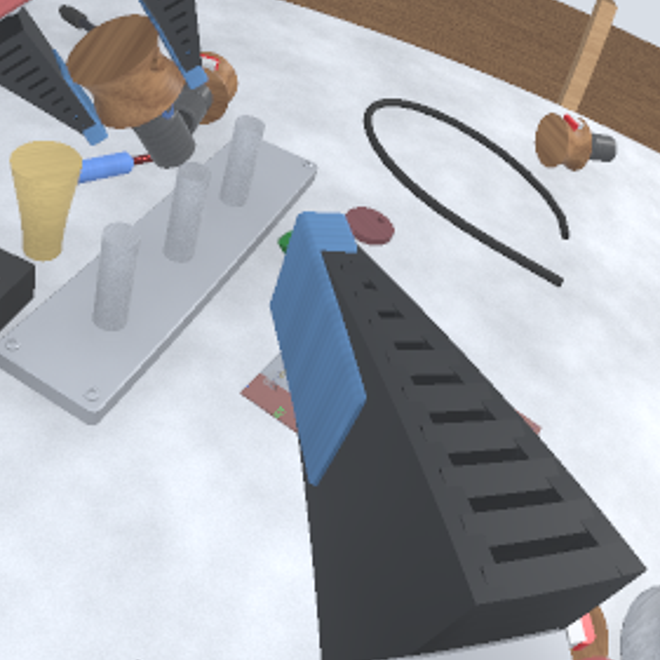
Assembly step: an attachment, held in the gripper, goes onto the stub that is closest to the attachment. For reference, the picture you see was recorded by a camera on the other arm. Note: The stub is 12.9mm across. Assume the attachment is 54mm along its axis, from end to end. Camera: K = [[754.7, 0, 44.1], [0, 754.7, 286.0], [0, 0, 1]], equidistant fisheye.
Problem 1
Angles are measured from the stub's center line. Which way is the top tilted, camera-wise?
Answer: Toward the camera.
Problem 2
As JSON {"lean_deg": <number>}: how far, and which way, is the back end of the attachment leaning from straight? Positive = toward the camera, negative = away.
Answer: {"lean_deg": 17}
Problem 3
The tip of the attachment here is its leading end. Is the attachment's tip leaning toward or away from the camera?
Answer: It's leaning away from the camera.
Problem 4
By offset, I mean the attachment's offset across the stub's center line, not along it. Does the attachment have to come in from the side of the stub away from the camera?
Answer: Yes
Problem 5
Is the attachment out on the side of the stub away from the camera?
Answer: Yes
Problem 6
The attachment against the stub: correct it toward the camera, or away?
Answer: toward the camera
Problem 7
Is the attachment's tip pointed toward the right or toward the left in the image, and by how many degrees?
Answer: Toward the right, 29°
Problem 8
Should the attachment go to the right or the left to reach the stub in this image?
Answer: The right
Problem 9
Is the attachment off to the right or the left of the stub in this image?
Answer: The left
